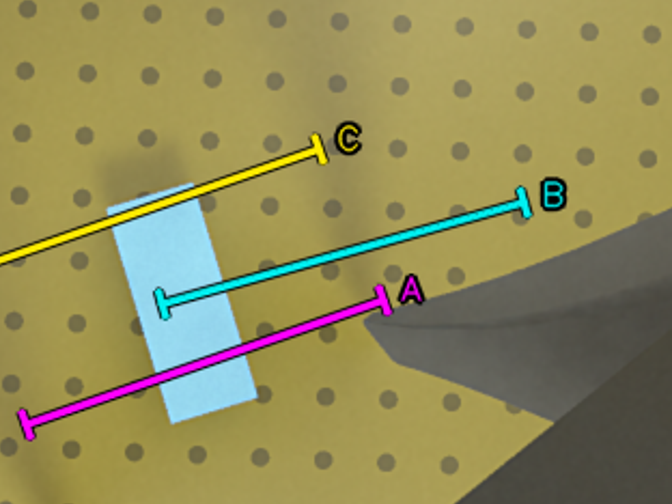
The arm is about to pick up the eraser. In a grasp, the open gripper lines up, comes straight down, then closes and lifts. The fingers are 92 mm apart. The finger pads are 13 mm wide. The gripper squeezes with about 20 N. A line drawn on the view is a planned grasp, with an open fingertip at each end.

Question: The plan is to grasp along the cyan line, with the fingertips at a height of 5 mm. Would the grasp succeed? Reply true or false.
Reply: false
